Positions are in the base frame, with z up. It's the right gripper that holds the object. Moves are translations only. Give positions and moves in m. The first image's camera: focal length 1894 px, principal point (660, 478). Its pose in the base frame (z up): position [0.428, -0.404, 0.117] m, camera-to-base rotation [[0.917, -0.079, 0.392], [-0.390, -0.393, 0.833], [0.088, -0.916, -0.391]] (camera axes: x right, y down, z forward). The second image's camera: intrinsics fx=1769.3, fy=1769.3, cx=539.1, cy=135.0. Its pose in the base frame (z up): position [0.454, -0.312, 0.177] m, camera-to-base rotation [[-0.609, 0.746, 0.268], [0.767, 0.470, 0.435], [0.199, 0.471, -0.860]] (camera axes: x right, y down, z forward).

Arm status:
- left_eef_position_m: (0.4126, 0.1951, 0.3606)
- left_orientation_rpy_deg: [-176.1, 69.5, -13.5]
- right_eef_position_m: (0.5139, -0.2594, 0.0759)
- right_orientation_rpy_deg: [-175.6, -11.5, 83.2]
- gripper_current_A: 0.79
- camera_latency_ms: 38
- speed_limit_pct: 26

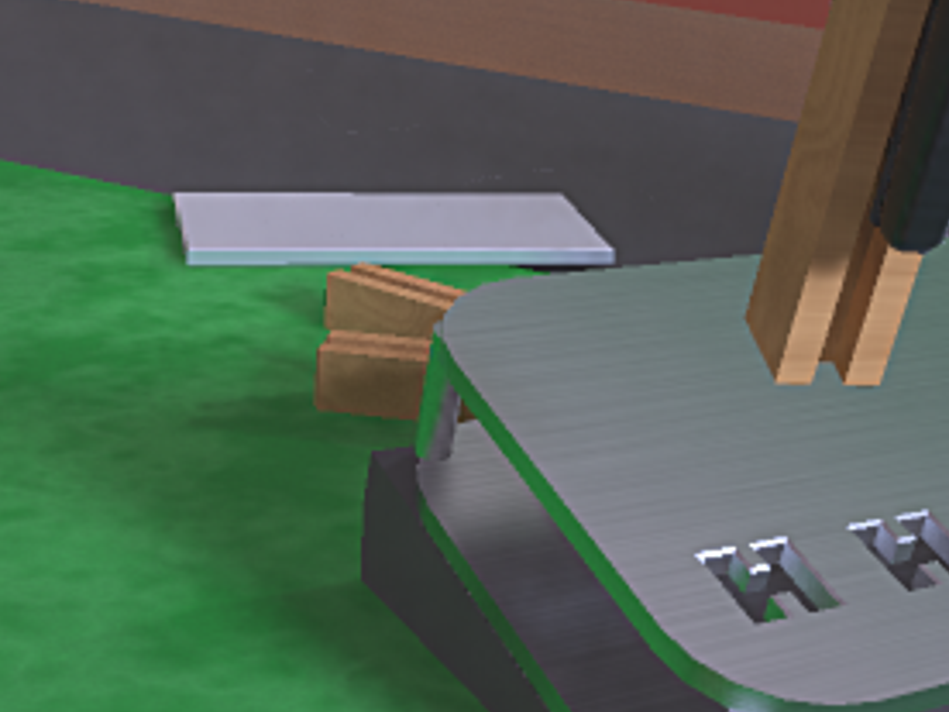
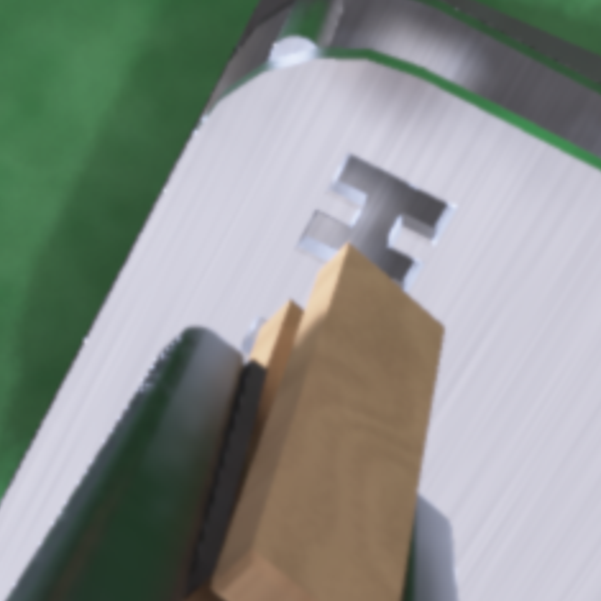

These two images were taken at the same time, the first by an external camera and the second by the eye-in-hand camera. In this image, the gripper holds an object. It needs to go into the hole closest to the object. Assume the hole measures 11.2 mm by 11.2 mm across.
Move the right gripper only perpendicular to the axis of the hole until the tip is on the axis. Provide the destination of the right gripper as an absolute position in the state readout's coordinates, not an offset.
(0.5191, -0.2571, 0.0763)
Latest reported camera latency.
38 ms
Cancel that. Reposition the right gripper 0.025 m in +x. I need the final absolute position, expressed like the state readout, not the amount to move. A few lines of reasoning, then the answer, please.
Now at (0.5139, -0.2594, 0.0759)
Move by (0.0250, 0.0000, 0.0000)
x: 0.5139 + 0.0250 = 0.5389
y: -0.2594 + 0.0000 = -0.2594
z: 0.0759 + 0.0000 = 0.0759
So: (0.5389, -0.2594, 0.0759)
